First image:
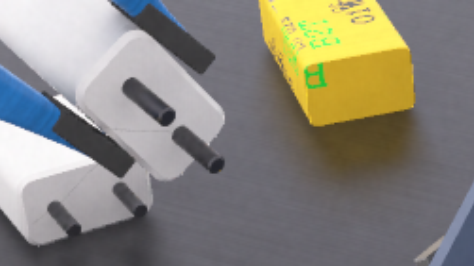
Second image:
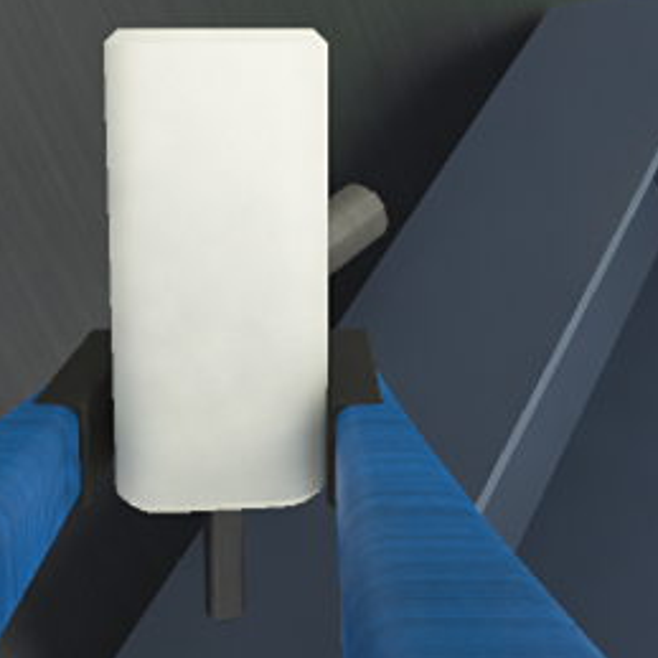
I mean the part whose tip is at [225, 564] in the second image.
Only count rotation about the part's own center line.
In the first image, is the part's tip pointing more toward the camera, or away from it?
toward
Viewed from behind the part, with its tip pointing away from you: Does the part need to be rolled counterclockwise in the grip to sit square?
no
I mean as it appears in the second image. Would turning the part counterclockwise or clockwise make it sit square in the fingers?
clockwise
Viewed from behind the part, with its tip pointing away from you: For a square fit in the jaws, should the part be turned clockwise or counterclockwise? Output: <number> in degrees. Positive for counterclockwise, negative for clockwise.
-6
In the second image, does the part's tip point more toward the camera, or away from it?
away
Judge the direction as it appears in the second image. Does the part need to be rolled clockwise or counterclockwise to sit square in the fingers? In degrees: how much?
6 degrees clockwise
